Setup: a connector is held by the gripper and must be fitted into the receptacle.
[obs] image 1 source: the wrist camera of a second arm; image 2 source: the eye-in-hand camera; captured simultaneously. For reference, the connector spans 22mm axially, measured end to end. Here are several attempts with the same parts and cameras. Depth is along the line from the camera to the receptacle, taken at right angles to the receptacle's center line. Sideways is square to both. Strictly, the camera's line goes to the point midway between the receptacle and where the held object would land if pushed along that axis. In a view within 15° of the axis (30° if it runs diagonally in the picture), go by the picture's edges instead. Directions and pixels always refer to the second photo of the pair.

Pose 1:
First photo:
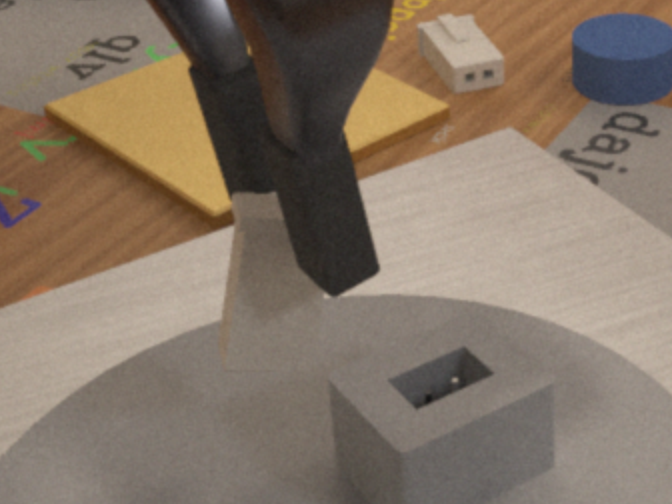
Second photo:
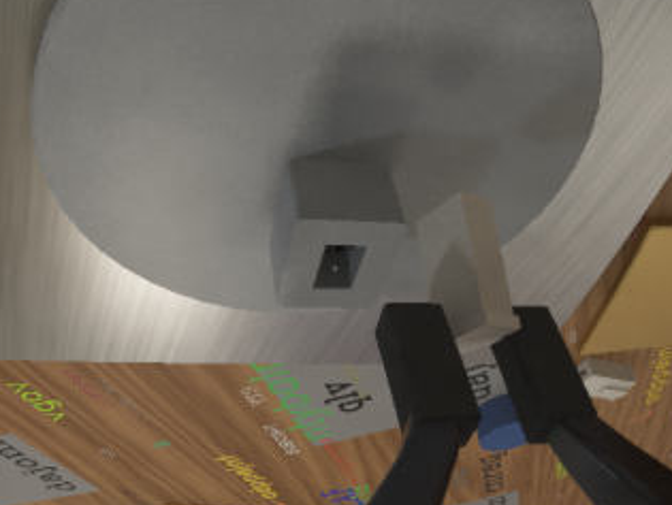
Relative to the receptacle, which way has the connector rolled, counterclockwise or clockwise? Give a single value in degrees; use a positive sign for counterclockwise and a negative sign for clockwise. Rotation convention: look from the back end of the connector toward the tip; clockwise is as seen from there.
-18

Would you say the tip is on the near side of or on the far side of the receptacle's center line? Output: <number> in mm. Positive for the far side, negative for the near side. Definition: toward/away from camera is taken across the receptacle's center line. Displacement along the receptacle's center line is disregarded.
-9.4
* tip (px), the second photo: x=452, y=209

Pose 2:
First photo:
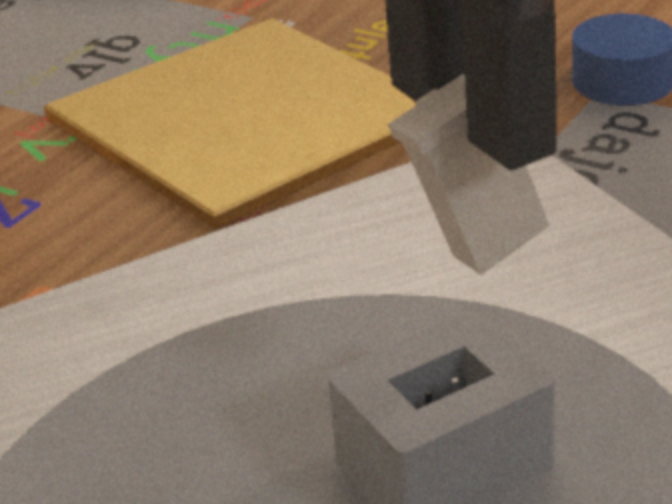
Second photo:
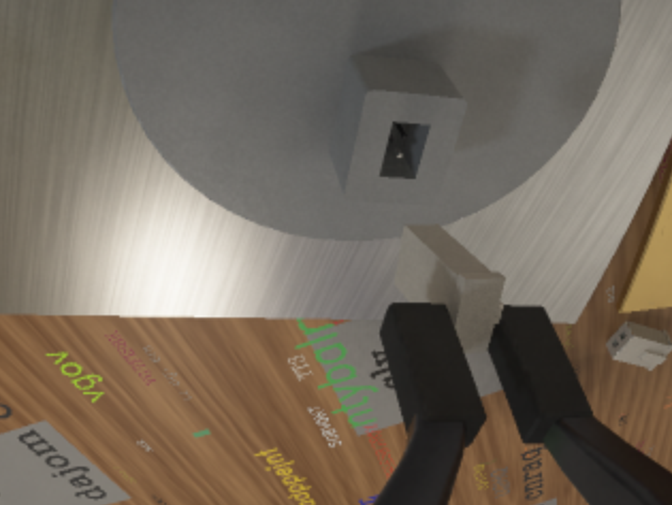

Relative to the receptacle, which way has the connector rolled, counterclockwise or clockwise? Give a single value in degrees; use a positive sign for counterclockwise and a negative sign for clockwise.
0

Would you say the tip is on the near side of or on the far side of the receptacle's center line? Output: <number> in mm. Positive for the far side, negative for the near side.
+8.2
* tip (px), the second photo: x=415, y=253

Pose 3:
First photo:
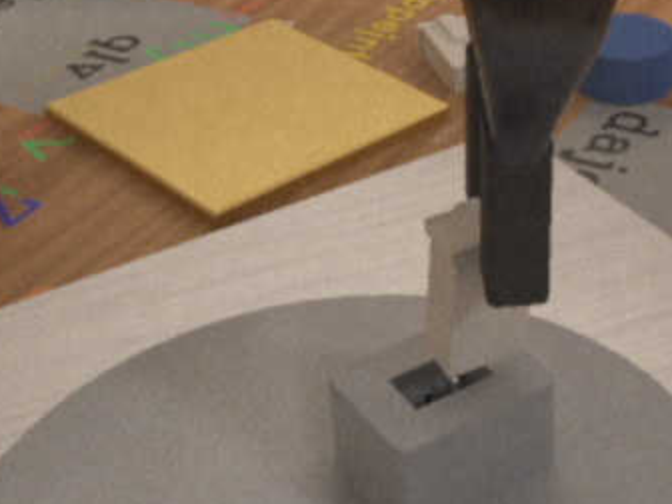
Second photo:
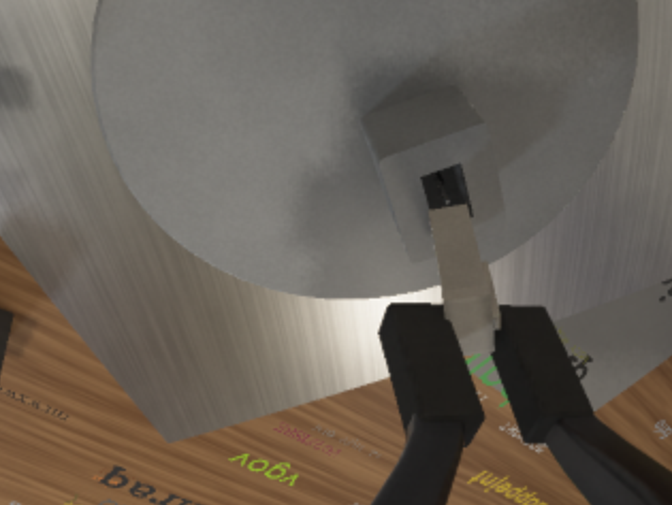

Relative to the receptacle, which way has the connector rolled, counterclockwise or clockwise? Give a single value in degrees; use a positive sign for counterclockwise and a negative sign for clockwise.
-4

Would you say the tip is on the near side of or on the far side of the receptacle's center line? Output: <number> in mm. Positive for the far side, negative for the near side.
+4.2
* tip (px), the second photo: x=450, y=231
